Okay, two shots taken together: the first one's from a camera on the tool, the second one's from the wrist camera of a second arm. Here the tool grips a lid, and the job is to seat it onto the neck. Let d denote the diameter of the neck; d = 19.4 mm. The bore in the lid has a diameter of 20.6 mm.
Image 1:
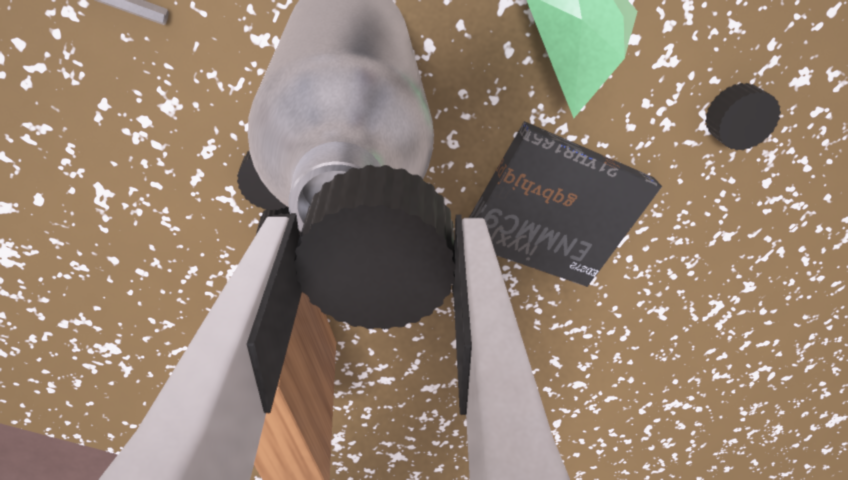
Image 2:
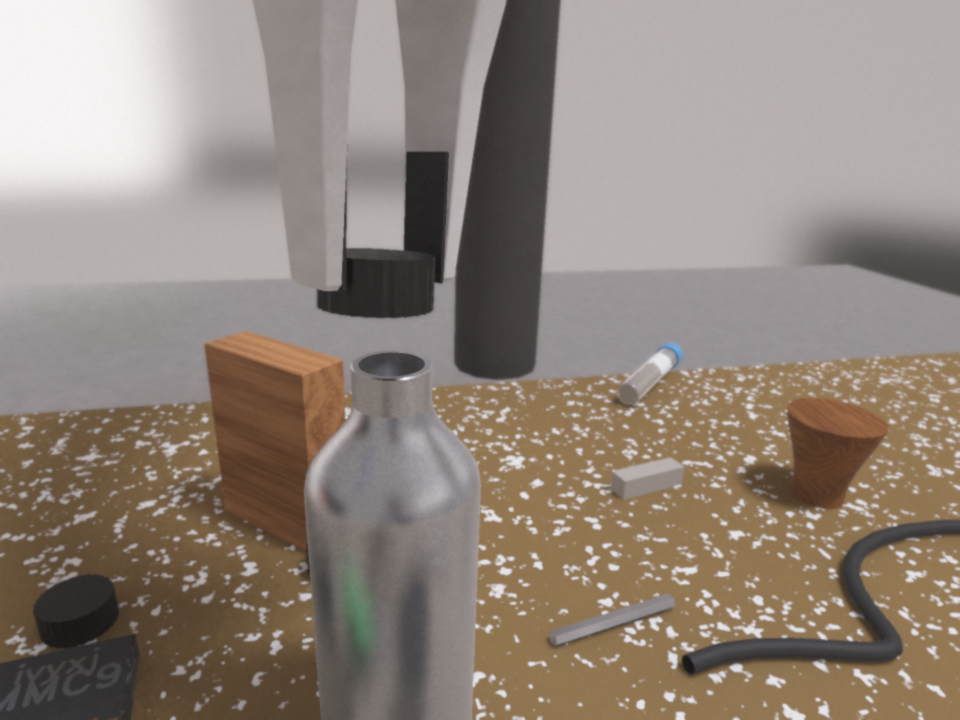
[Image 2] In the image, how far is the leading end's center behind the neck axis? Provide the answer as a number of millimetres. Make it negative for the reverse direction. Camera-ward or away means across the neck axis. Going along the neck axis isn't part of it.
-8.7
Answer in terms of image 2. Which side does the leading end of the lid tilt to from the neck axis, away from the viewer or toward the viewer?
toward
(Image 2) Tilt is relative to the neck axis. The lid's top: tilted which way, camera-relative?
Away from the camera.
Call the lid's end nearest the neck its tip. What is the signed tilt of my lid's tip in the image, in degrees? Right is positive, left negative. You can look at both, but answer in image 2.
-2.4°
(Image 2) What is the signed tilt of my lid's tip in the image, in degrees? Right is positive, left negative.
-2.4°
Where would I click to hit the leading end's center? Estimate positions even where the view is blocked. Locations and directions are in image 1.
[380, 229]
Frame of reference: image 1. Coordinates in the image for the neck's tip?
[338, 207]
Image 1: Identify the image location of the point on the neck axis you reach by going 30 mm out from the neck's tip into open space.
[332, 304]
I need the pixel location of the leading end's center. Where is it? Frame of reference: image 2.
[375, 307]
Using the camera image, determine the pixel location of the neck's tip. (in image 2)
[391, 363]
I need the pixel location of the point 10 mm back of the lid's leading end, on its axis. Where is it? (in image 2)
[376, 260]
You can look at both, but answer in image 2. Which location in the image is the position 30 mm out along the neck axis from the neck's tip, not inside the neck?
[389, 238]
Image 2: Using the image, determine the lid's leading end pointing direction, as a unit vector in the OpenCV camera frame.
[-0.06, 0.97, 0.26]
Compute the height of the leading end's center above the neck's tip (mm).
16.6
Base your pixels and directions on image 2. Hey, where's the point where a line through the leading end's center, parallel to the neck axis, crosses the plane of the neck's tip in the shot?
[377, 378]
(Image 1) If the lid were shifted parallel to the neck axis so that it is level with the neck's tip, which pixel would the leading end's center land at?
[377, 183]
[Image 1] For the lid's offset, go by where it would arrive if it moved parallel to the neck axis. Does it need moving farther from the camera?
Yes.
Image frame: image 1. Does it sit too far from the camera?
No.
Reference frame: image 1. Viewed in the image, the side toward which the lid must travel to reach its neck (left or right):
Left
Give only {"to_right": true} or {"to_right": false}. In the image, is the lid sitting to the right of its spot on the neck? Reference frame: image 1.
{"to_right": true}
